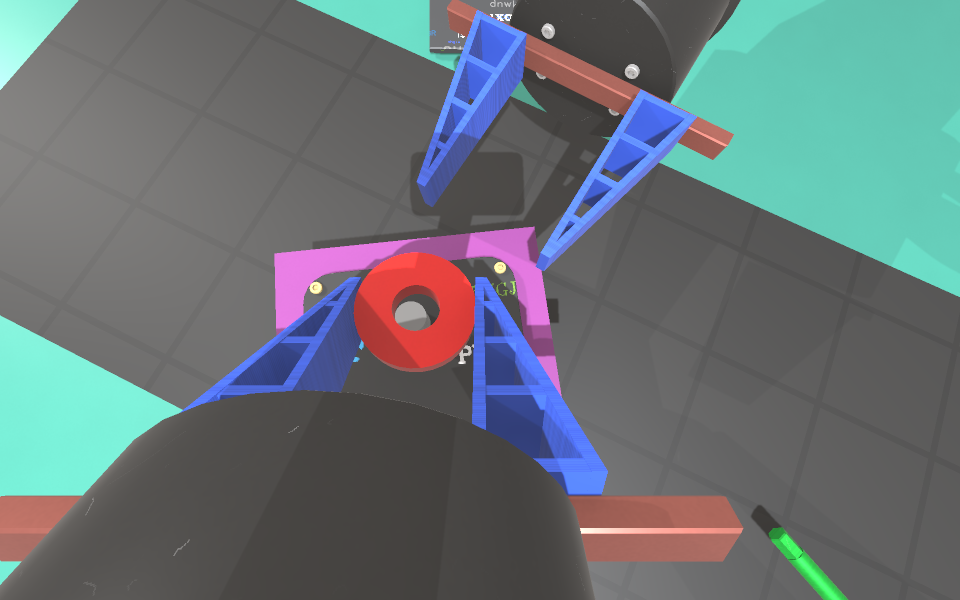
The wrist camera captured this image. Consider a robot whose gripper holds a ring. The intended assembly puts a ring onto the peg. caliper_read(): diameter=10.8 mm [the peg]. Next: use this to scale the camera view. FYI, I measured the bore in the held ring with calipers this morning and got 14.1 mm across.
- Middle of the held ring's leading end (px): [417, 315]
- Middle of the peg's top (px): [410, 316]
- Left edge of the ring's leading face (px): [359, 313]
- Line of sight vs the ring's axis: 17°
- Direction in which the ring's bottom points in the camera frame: [-0.09, 0.32, 0.94]
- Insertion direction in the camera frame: [-0.04, 0.20, 0.98]
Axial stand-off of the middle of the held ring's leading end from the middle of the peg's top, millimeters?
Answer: Hard to tell from nearly end-on: roughly 6 to 20 mm. A side view would settle it.
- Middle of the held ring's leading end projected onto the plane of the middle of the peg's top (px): [421, 320]
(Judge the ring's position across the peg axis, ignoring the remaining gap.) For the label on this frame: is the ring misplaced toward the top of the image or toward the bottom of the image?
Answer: Bottom
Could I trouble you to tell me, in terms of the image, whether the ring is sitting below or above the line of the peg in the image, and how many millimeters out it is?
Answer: Below, 1.2 mm
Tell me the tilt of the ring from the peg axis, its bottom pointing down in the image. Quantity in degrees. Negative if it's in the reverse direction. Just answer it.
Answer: 7
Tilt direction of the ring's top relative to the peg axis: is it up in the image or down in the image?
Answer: Up
